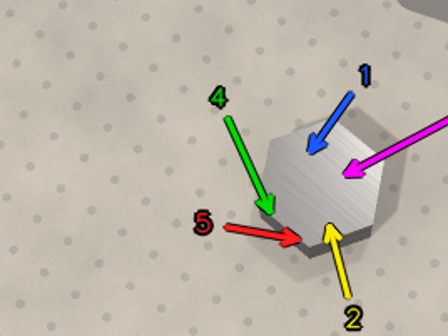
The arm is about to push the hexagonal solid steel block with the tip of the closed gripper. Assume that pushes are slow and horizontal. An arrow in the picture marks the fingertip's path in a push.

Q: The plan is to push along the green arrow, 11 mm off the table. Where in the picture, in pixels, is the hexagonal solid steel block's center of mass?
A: (321, 189)

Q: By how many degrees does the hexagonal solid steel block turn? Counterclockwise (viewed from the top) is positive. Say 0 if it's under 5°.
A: 20
